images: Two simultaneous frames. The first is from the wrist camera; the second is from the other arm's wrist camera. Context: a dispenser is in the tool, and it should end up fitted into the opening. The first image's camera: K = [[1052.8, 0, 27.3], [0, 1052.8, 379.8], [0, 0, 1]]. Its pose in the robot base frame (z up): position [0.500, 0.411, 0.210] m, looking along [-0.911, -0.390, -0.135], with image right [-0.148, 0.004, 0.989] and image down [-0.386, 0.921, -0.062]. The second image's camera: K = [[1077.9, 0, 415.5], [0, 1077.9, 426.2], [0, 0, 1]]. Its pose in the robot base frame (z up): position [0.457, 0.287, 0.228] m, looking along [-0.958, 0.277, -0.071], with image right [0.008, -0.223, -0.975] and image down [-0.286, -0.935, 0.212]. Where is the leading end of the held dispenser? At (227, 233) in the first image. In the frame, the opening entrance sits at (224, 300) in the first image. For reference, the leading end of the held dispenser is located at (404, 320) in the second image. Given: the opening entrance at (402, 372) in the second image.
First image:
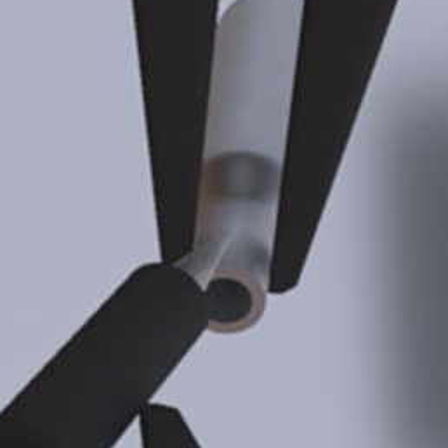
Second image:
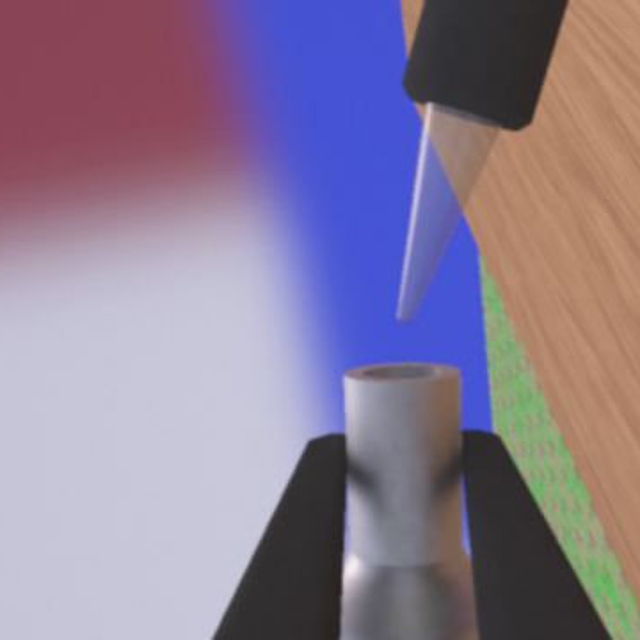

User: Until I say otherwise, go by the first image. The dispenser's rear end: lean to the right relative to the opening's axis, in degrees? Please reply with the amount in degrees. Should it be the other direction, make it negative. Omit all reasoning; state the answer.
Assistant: -18
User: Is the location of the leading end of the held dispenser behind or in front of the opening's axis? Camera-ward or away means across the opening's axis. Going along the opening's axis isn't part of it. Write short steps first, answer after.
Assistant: The first image: tip at (227, 233), opening at (224, 300)
The second image: tip at (404, 320), opening at (402, 372)
Let g be the gap along the axis, d the offset away from the first image's camera, and s the offset to the right in the first image
s ≈ -1.4 mm
In the first image it looks -10.2 mm out along the axis: 0.56 g + 0.83 d + 0.01 s = -10.2
In the second image it looks 5.1 mm out along the axis: 0.99 g + 0.16 d + 0.01 s = 5.1
Solving: g = 8.0 mm, d = -17.7 mm
So: in front
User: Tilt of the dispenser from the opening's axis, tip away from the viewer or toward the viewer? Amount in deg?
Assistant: toward, 1 degree
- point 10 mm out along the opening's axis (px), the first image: (218, 335)
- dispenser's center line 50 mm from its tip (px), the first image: (66, 419)
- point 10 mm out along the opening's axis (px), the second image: (400, 286)
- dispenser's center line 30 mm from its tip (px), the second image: (492, 14)
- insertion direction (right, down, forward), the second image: [0.02, 0.98, 0.21]
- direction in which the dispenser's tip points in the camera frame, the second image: [-0.28, 0.94, 0.21]
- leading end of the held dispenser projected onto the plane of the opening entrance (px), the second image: (406, 401)
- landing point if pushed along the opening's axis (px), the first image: (231, 207)
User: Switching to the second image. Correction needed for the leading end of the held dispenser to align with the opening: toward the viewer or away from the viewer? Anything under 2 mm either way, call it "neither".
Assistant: away
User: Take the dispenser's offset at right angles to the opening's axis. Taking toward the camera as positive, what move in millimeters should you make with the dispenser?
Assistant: -17.9 mm
